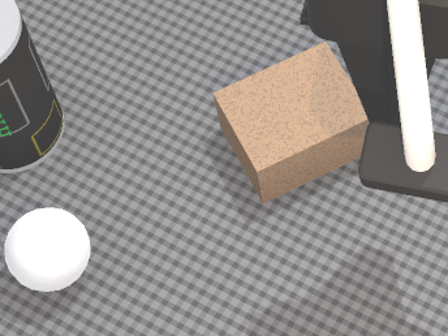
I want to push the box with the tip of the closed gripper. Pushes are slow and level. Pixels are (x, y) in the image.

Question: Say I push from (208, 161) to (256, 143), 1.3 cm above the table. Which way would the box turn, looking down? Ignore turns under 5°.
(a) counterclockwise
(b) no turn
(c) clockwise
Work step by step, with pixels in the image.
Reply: In the image, it goes mostly right.
The center of mass is at (294, 122). Projected to the push's height, it's at (295, 129).
The push's line passes through the center of mass.
Pushing right, through the center of mass, slides it with almost no turn.
Answer: b
